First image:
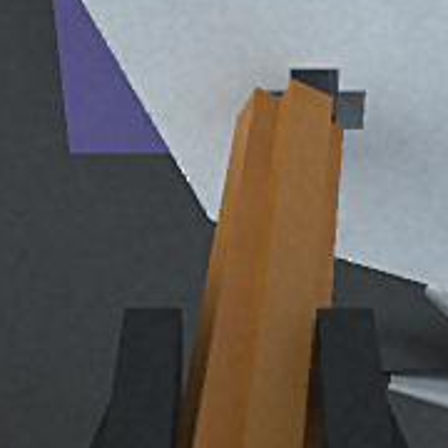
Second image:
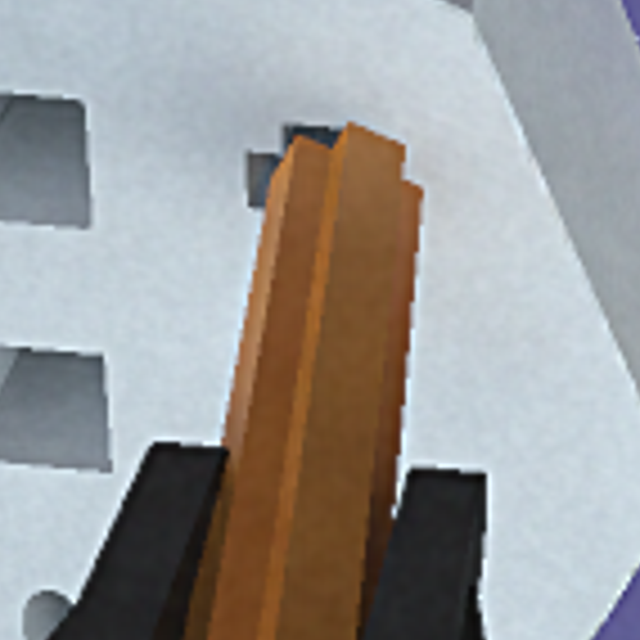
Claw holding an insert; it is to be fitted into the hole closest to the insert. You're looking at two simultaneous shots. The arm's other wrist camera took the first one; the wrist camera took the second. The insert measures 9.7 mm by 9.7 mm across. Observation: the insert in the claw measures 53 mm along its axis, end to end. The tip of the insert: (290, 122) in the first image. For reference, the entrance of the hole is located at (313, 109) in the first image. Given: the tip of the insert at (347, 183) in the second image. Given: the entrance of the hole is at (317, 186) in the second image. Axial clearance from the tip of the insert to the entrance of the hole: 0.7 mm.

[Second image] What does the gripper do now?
Swing the insert's tail end 6° left, pivoting on its tip. Twist it 26° counterclockwise, as seen from its tail end. Move the insert 1.9 mm left and 1.6 mm away from the camera. Then push it straight in.
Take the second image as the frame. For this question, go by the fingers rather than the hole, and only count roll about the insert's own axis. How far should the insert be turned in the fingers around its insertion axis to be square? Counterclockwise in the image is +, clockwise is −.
26°
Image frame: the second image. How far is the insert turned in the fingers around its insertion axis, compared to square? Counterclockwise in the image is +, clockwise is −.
-26°
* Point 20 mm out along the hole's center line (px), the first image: (323, 254)
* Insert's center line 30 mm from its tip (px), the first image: (259, 354)
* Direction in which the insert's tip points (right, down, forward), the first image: [0.11, -0.56, 0.82]
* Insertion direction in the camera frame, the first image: [0.00, -0.58, 0.82]
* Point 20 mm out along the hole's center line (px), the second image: (251, 375)
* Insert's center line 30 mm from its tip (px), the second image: (303, 499)
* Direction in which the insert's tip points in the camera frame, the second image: [-0.02, -0.45, 0.89]
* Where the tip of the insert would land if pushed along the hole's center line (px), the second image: (349, 177)
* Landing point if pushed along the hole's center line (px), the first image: (290, 117)
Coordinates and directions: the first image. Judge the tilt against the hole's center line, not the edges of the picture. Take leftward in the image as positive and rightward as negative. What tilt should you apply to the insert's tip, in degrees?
6°
